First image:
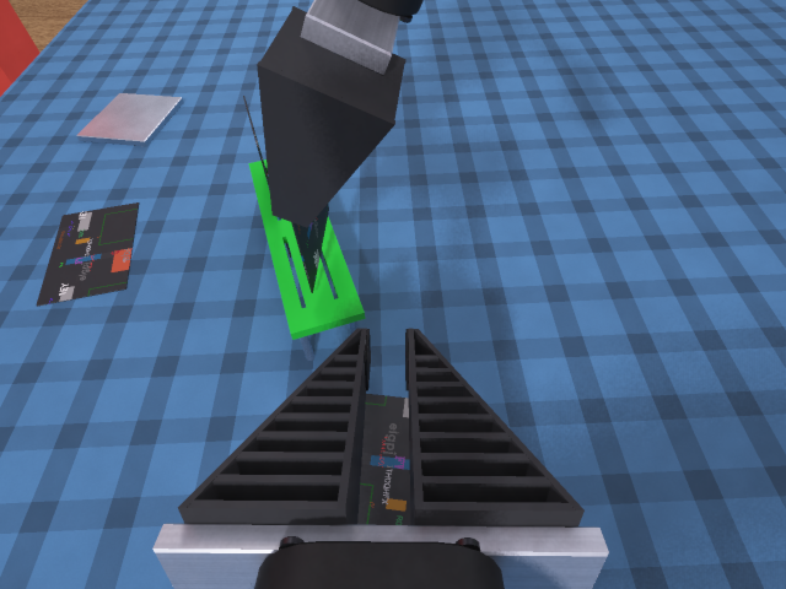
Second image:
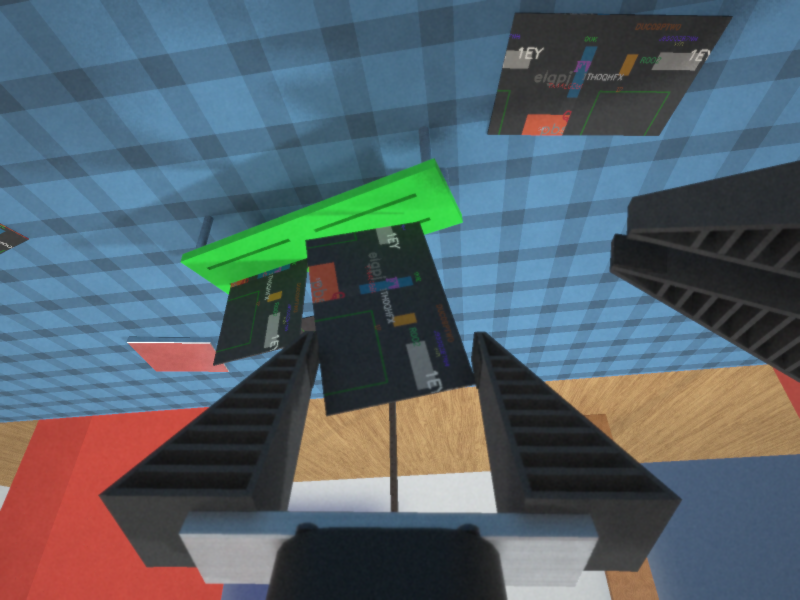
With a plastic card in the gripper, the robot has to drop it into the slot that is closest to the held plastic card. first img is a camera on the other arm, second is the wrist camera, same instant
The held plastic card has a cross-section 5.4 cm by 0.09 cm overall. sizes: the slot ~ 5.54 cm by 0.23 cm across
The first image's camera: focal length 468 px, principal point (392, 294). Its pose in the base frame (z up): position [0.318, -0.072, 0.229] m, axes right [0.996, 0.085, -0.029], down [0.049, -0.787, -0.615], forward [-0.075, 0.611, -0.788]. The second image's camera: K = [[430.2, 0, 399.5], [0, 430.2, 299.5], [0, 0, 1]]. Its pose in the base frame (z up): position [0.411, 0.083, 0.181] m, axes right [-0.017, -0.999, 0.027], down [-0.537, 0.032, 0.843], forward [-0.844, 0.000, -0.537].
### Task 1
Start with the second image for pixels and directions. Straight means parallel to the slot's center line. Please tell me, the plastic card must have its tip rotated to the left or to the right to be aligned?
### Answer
To the right.

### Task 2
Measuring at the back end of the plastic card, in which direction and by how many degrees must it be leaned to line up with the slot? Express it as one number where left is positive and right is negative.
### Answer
+10°

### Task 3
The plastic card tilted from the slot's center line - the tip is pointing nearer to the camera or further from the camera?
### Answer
Further

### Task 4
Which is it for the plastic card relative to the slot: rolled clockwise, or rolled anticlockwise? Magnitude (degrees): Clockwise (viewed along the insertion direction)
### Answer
Clockwise, 24°

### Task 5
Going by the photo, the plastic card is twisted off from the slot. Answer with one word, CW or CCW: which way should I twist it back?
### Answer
CCW

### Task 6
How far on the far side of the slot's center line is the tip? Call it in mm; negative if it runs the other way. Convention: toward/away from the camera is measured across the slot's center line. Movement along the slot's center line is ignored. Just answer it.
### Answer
0.2

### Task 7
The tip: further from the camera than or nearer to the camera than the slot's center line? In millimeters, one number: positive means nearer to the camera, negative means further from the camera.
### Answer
-0.2

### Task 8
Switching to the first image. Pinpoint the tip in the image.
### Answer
(320, 249)

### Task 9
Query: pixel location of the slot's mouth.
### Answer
(324, 262)

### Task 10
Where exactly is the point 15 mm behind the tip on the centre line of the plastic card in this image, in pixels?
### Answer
(317, 233)

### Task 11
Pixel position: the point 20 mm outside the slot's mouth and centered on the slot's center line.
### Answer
(318, 236)

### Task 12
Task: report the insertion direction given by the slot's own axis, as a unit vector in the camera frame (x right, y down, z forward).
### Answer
[0.03, 0.62, 0.79]

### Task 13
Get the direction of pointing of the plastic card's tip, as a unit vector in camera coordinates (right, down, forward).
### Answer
[-0.03, 0.45, 0.89]

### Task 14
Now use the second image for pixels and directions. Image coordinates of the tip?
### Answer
(363, 230)

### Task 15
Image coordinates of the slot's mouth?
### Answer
(363, 213)

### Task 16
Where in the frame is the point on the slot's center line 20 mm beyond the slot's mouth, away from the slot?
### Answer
(362, 246)

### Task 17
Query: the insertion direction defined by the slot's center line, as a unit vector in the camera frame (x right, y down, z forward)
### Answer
[-0.03, -0.84, 0.54]

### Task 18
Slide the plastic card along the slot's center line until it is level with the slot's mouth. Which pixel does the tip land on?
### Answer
(363, 214)

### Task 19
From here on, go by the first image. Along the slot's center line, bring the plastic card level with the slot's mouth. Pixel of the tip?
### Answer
(323, 262)
